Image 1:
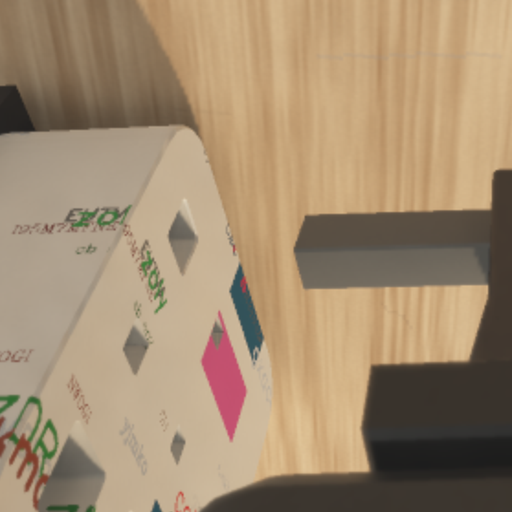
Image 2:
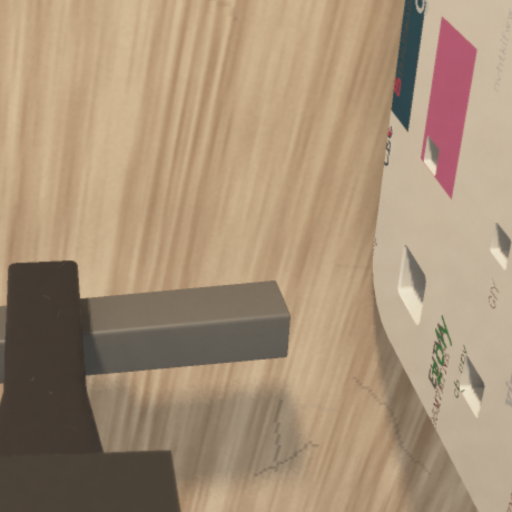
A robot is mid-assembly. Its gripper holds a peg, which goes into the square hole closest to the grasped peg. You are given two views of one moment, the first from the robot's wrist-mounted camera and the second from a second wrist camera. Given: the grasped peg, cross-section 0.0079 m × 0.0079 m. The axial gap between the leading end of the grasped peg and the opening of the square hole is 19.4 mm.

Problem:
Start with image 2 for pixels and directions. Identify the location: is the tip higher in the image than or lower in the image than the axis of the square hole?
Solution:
Lower
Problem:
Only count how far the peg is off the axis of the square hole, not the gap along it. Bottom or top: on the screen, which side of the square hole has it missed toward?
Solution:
bottom
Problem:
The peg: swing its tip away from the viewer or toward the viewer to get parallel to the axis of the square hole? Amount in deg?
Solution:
0.7° toward
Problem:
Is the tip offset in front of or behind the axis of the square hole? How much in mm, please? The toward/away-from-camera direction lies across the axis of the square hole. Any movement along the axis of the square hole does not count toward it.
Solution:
3.4 mm in front
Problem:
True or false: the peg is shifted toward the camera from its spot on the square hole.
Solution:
True
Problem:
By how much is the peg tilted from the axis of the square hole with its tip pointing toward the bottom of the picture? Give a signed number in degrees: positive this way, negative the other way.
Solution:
-1.5
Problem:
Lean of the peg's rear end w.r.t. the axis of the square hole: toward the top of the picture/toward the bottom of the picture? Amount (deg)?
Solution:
1.5° down
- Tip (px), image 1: [304, 251]
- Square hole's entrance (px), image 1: [183, 237]
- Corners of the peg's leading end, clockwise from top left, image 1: [305, 212], [315, 253], [303, 291], [292, 249]
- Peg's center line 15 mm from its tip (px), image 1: [407, 248]
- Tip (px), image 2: [281, 318]
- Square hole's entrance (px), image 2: [411, 284]
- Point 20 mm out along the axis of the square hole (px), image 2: [269, 294]
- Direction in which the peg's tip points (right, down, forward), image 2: [1.00, -0.09, -0.02]
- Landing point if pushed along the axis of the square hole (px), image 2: [423, 309]
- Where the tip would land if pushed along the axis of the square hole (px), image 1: [172, 256]
